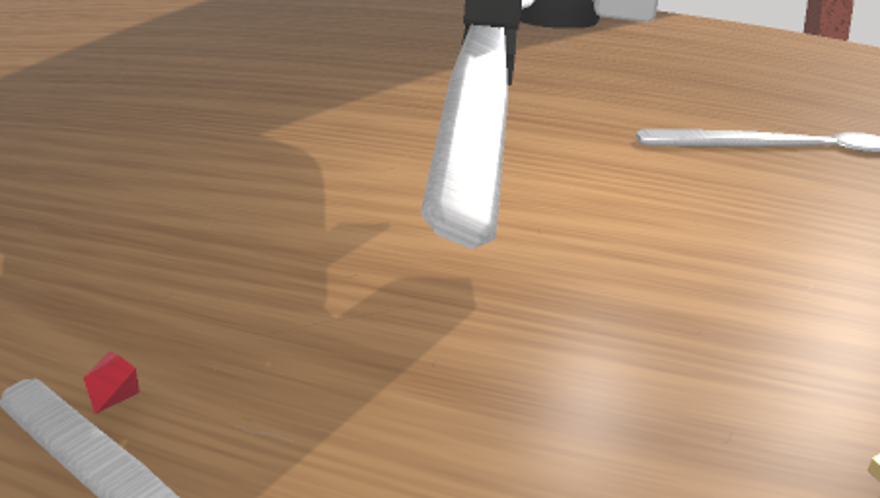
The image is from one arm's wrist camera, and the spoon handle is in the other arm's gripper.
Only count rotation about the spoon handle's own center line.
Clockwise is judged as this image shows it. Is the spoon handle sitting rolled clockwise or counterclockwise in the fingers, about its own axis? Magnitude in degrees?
Clockwise, 20°
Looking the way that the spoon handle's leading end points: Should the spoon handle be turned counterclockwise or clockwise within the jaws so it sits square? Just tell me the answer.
Clockwise
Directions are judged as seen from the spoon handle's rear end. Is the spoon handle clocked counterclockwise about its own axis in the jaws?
Yes
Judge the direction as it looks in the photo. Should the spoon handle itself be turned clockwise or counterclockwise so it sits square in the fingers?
Counterclockwise
